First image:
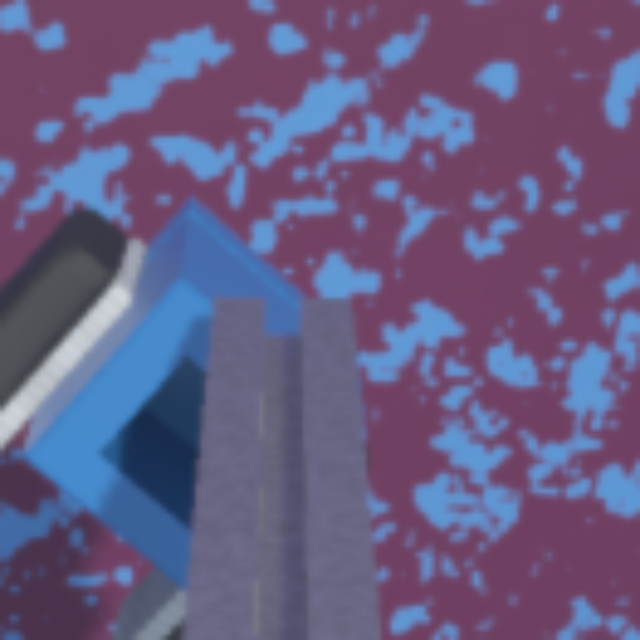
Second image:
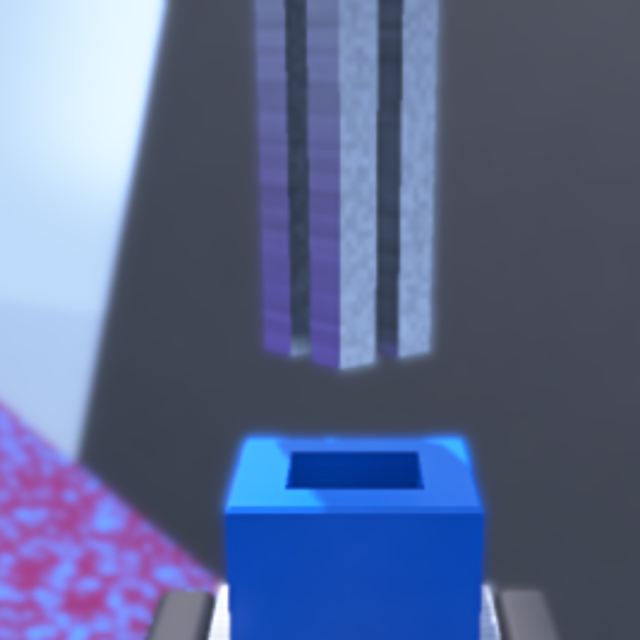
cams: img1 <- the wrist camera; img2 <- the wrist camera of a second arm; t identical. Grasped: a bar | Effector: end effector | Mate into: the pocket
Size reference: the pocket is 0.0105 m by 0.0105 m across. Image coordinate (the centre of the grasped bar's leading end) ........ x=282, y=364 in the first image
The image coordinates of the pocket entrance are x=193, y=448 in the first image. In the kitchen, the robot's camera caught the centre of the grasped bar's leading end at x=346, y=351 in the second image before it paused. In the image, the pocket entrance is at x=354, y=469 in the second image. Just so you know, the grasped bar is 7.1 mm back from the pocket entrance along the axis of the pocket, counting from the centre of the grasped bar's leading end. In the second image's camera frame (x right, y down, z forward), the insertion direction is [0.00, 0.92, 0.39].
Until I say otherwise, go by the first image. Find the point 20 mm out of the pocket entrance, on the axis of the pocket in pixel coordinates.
x=185, y=536
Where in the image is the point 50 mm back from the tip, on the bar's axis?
x=282, y=615
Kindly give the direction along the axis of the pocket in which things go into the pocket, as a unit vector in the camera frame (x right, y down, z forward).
[-0.03, -0.44, 0.90]
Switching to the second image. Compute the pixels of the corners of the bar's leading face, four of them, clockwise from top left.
x=264, y=350, x=352, y=334, x=430, y=352, x=340, y=370
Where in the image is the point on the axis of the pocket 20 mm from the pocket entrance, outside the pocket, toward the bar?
x=354, y=206
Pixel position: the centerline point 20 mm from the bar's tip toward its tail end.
x=346, y=98
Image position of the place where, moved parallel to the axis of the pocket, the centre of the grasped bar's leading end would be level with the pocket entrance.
x=347, y=431
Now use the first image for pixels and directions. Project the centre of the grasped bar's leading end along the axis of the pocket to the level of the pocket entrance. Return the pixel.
x=282, y=338
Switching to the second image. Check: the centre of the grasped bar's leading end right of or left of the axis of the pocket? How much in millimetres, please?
left, 1 mm
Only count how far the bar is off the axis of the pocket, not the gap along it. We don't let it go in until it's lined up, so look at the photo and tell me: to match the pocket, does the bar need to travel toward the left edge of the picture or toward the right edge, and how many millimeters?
Toward the right edge, 1 mm
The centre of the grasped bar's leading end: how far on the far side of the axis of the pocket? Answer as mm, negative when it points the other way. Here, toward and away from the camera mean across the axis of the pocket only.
11
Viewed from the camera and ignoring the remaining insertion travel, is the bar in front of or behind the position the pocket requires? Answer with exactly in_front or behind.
behind
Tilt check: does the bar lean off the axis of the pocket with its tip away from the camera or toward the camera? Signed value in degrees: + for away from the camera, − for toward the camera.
0
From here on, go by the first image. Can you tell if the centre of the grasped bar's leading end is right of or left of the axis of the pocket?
right
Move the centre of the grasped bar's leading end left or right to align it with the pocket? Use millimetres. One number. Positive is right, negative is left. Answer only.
-6
